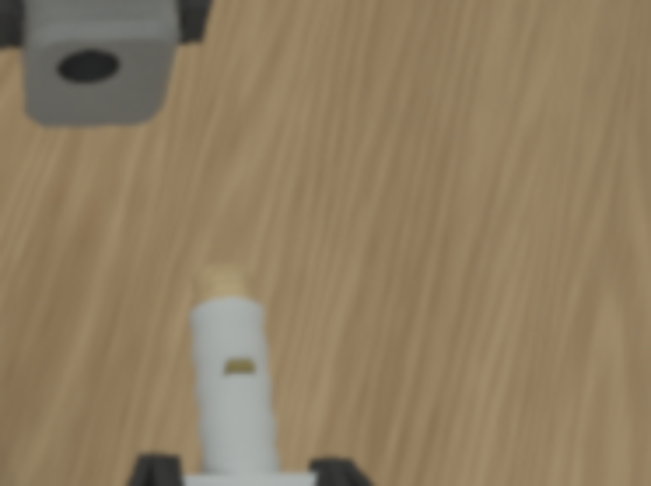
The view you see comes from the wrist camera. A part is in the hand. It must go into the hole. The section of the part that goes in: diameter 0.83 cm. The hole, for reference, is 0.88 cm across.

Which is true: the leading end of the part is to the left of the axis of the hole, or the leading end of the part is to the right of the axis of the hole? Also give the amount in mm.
15.2 mm right
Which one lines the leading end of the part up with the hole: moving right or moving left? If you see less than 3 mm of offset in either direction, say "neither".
Left
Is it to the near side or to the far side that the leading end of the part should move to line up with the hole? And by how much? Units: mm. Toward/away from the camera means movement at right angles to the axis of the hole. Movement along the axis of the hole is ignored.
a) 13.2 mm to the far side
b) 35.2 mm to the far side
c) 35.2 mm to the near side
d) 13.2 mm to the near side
d
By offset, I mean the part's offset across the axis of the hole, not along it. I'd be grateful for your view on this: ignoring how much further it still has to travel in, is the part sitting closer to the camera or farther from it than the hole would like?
farther
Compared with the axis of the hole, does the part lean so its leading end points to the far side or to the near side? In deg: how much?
4 degrees to the far side
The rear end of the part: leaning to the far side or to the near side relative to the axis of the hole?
Near side
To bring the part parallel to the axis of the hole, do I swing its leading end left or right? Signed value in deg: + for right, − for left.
-1
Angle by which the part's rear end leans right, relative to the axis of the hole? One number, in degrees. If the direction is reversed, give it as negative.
-1
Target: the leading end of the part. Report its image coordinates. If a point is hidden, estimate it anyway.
(222, 276)
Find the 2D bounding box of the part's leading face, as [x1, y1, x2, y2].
[193, 263, 250, 290]
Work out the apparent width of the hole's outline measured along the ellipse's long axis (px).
64
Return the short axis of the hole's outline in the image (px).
34
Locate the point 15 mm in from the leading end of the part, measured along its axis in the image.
(231, 375)
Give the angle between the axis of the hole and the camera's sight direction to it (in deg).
58
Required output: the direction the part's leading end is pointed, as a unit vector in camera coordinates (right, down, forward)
[-0.03, -0.90, 0.44]
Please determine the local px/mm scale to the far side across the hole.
3.9
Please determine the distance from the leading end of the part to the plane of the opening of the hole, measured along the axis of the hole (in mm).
27.8
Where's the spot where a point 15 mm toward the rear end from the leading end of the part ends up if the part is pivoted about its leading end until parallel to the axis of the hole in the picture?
(234, 378)
